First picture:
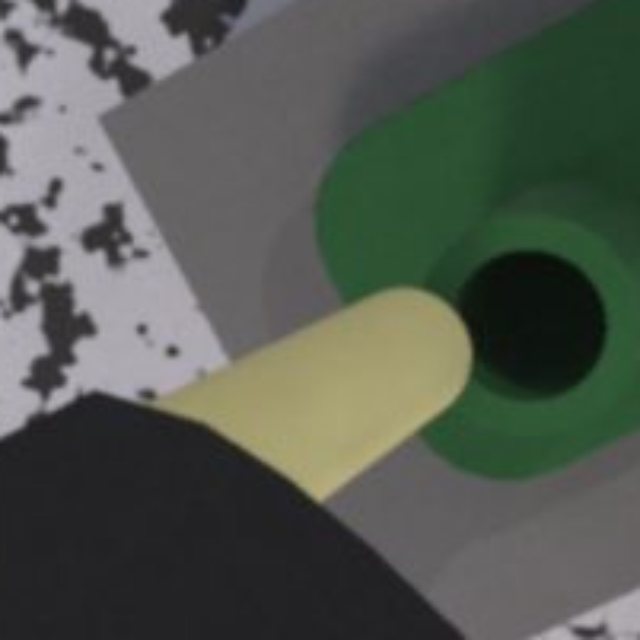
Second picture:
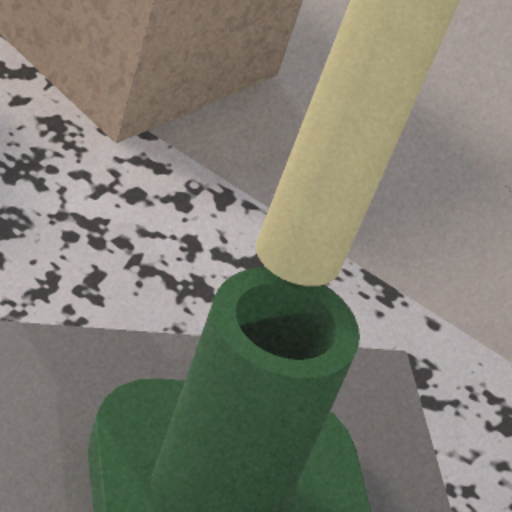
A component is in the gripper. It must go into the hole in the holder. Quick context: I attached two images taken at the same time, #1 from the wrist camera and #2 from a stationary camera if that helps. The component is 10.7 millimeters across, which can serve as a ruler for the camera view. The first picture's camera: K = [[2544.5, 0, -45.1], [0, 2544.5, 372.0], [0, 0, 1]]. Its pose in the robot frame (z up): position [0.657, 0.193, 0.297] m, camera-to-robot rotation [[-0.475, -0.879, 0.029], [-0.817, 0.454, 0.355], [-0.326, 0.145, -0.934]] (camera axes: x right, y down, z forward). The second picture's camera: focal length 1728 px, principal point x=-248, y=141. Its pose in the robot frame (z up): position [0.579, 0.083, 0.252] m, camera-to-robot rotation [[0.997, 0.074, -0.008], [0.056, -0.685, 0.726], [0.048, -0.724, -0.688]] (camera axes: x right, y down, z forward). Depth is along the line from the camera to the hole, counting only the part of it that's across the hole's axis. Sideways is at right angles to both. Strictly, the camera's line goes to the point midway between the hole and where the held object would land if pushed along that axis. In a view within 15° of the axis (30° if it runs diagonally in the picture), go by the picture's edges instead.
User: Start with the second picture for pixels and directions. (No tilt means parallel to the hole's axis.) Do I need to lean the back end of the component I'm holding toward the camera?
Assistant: Yes.
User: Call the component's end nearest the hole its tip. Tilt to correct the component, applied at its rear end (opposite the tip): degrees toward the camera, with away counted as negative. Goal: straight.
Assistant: 3°
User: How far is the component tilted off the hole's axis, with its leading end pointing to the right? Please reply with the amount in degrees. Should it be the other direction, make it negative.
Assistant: -1
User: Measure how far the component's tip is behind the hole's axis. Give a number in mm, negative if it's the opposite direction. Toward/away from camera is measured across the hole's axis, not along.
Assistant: 10
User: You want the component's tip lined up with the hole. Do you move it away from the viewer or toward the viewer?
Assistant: Toward
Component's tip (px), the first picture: x=404, y=354
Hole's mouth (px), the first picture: x=528, y=325
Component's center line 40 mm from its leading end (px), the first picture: x=278, y=430
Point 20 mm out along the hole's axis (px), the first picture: x=496, y=361
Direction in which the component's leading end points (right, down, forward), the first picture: [0.37, -0.13, 0.92]
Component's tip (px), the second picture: x=298, y=255
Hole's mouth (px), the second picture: x=285, y=320
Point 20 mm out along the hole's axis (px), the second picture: x=331, y=207
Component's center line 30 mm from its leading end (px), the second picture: x=374, y=71
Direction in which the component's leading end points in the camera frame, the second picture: [-0.08, 0.75, 0.66]
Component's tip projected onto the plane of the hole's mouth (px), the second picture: x=294, y=265
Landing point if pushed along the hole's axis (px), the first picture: x=408, y=351
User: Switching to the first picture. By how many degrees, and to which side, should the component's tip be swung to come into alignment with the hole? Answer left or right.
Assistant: 3 degrees, left
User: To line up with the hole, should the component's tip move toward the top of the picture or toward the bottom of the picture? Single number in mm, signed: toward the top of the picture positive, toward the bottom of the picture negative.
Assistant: 2
